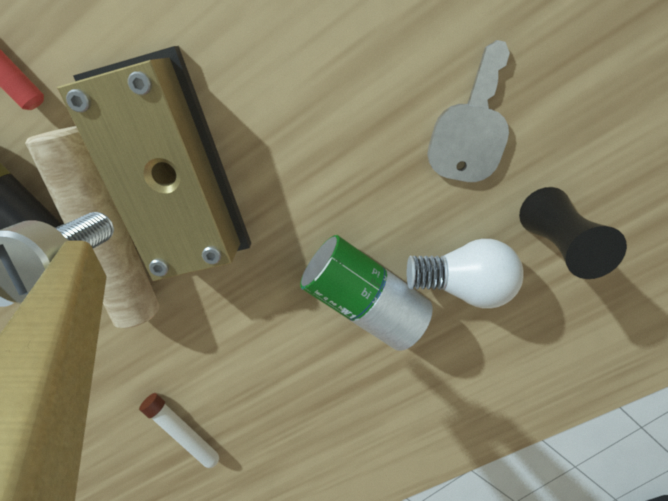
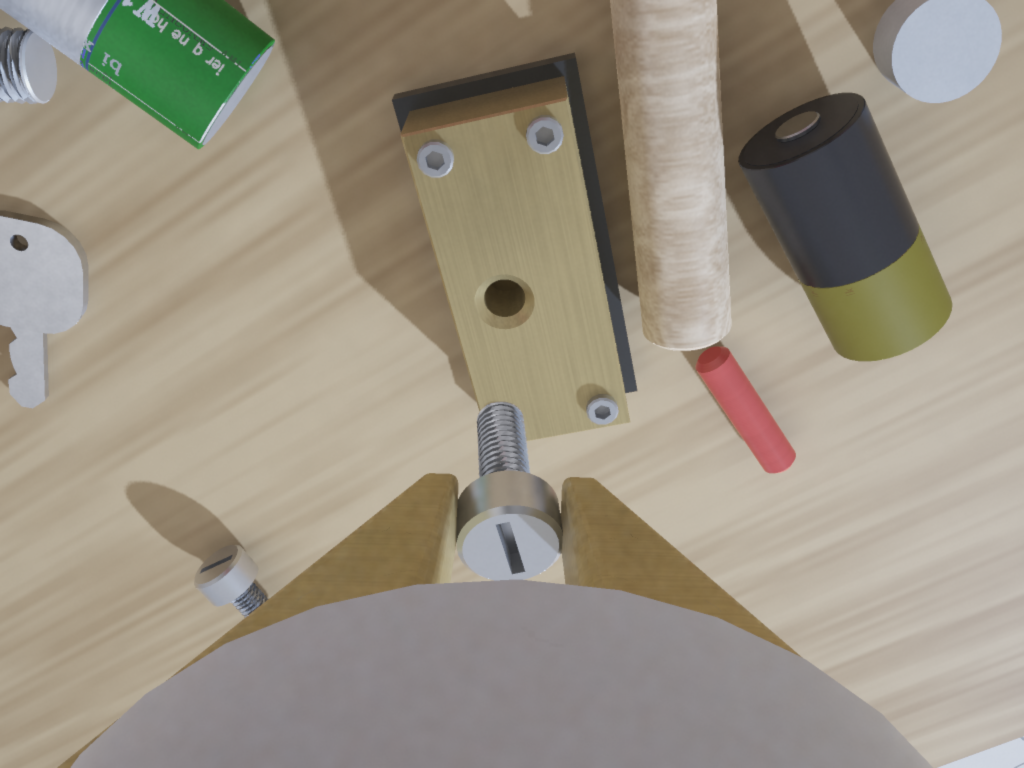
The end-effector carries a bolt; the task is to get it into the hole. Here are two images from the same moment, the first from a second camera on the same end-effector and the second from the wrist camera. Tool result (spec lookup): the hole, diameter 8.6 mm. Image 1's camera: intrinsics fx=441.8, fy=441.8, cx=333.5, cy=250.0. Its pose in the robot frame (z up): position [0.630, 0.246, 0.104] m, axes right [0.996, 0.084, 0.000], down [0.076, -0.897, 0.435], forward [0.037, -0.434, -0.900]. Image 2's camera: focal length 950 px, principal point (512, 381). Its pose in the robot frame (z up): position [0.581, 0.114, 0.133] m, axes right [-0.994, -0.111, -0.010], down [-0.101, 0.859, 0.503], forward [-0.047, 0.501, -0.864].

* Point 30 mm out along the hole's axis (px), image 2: (501, 374)
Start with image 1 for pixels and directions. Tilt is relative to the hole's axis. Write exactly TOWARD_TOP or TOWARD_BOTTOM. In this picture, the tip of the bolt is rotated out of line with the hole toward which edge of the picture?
TOWARD_BOTTOM
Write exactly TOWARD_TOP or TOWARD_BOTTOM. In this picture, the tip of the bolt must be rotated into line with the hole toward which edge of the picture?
TOWARD_TOP
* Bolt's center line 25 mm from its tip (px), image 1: (27, 262)
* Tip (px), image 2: (500, 419)
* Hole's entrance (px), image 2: (504, 302)
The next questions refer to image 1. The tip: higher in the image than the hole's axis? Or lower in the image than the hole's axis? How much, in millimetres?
Lower, 0.1 mm
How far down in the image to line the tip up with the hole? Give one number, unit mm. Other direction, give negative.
-0.1
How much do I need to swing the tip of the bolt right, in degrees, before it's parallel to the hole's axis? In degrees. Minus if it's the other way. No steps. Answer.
-4
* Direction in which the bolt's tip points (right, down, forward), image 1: [0.07, -0.34, 0.94]
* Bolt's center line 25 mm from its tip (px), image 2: (509, 527)
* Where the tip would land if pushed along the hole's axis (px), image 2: (504, 302)
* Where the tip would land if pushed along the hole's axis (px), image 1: (161, 176)
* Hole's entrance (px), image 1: (161, 175)
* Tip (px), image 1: (99, 226)
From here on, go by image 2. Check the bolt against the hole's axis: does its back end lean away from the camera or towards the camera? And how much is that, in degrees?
Away, 6 degrees
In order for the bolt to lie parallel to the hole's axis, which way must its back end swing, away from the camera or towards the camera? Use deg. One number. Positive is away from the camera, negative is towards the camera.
-6
